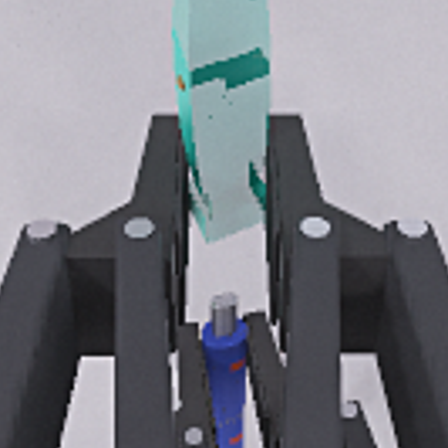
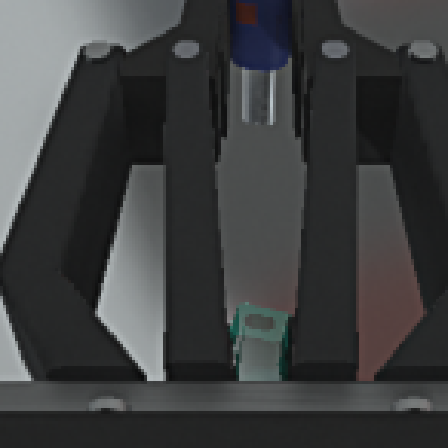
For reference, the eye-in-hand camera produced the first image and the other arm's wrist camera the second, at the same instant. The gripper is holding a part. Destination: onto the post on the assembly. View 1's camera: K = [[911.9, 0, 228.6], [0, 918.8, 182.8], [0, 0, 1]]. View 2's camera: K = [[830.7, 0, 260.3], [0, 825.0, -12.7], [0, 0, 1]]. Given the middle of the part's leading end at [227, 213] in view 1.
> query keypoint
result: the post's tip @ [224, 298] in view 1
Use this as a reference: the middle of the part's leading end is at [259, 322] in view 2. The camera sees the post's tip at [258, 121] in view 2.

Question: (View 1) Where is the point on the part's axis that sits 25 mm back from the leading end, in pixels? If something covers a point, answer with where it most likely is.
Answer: [225, 141]

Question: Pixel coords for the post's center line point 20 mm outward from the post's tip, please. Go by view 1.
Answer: [223, 258]

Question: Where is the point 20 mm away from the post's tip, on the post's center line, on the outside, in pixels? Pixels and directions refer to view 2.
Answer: [257, 185]

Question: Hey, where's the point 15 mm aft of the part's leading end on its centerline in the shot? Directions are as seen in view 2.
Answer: [260, 361]

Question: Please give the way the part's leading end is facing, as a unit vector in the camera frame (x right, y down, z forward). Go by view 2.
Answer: [-0.01, -0.88, -0.47]

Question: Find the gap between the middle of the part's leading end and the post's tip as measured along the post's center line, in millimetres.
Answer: 56.0

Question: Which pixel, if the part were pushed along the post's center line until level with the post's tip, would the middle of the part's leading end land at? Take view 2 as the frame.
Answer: [262, 157]

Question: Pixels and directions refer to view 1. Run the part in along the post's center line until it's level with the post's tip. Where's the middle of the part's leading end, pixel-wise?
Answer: [228, 340]

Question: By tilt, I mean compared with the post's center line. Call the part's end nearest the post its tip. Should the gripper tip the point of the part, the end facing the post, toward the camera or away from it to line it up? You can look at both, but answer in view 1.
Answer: Toward the camera

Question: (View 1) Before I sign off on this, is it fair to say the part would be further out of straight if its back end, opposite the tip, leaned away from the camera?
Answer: No

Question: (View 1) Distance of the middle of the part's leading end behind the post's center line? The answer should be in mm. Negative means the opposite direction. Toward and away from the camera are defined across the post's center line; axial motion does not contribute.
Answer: -11.7

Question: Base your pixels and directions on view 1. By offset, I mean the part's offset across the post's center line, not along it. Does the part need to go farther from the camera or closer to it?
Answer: Farther from the camera, by 11.7 mm.

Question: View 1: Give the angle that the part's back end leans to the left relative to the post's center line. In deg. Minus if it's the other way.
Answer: 1

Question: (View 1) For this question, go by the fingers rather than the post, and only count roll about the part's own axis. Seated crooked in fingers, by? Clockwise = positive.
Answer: -24°

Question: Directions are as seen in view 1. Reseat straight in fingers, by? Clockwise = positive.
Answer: +24°

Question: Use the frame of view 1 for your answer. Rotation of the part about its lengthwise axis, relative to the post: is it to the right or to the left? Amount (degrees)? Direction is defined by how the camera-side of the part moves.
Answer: 8° right

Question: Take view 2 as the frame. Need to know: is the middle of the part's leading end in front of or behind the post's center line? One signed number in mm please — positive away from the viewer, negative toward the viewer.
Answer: -11.7

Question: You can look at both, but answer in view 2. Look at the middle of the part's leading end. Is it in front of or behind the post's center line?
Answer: In front

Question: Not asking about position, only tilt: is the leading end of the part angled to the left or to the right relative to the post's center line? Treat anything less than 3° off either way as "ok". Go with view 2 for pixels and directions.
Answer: ok
